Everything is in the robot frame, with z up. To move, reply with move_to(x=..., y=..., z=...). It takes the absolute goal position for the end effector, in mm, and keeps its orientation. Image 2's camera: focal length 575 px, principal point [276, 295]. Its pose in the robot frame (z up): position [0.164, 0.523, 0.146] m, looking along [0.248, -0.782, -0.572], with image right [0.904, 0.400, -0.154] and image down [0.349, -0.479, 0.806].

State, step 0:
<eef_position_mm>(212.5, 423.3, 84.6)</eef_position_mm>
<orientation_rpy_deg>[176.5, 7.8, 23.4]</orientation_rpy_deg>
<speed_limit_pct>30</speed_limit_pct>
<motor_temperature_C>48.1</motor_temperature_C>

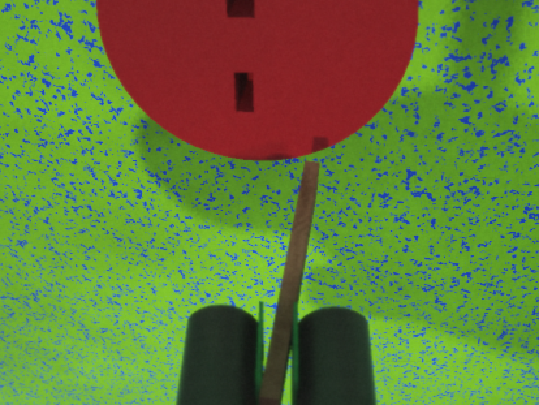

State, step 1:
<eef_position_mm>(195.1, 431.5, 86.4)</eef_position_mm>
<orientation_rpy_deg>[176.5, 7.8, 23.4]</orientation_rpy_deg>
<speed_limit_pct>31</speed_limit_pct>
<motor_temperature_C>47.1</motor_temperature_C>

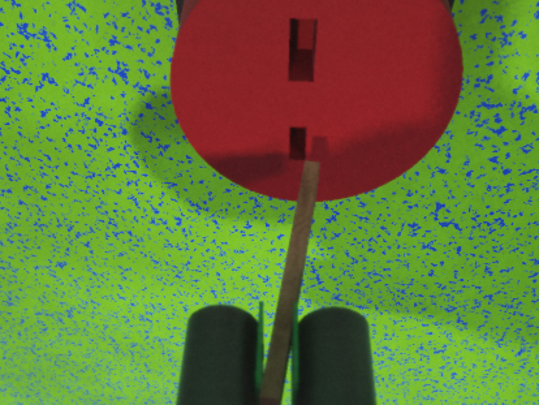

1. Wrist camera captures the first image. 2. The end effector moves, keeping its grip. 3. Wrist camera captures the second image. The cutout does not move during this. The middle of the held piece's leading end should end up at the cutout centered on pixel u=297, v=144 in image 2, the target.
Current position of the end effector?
(195.1, 431.5, 86.4)
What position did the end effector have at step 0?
(212.5, 423.3, 84.6)
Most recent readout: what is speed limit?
31%
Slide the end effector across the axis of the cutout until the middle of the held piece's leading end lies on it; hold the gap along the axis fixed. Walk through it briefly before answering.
Now at (195.1, 431.5, 86.4)
Move by (-2.8, -1.3, 0.4)
x: 195.1 - 2.8 = 192.3
y: 431.5 - 1.3 = 430.2
z: 86.4 + 0.4 = 86.8
=> move_to(x=192.3, y=430.2, z=86.8)
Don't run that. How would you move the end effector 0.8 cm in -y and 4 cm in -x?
move_to(x=155.1, y=423.5, z=86.4)
